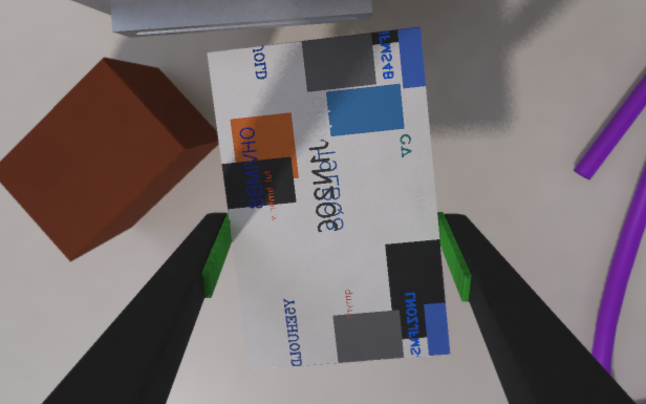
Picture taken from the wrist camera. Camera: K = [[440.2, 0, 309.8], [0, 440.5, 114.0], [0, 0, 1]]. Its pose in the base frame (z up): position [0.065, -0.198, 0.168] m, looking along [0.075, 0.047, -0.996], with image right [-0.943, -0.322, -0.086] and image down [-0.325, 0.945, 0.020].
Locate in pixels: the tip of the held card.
(312, 39)
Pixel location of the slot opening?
(243, 25)
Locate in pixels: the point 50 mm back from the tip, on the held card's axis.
(333, 231)
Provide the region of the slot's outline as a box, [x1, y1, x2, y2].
[136, 17, 353, 34]
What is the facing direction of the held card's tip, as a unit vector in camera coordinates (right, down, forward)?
[-0.11, -0.99, -0.08]
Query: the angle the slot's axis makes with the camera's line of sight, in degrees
79°
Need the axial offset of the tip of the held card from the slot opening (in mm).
3.8 mm
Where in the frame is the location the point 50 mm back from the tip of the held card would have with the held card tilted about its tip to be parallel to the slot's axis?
(323, 236)
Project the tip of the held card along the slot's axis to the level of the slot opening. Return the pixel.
(311, 24)
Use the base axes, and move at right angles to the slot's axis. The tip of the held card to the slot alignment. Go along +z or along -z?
+z
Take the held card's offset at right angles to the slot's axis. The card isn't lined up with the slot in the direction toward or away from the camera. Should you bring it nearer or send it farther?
Nearer
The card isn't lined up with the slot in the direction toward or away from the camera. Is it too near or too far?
Too far
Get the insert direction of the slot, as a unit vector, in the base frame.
[0.38, -0.93, 0.00]
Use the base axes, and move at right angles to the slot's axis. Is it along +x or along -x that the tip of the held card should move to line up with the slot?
+x
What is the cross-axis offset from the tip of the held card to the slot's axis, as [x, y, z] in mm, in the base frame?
[15.2, 6.2, 4.4]
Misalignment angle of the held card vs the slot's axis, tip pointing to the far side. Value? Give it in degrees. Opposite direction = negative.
-4
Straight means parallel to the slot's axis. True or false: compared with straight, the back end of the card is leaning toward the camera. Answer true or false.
false
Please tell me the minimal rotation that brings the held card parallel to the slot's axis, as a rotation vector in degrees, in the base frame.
[4, 2, -3]
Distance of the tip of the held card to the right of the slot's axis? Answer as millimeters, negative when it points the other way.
16.9
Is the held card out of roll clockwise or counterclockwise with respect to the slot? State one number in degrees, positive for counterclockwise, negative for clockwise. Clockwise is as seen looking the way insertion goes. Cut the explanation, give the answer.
-2
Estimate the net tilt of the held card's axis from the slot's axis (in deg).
5°
